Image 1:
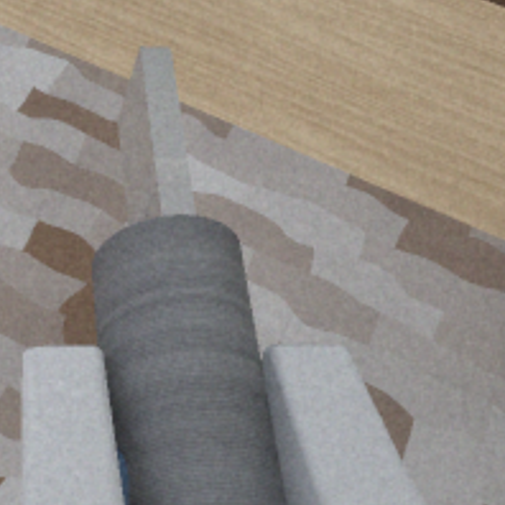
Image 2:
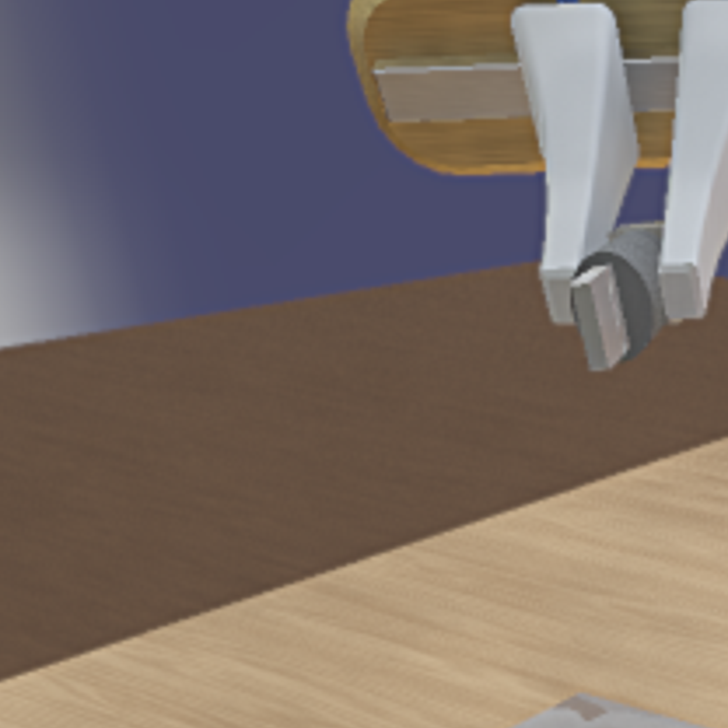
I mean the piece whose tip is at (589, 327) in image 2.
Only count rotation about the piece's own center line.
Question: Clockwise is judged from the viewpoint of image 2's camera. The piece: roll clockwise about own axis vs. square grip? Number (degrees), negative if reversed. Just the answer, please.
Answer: -5
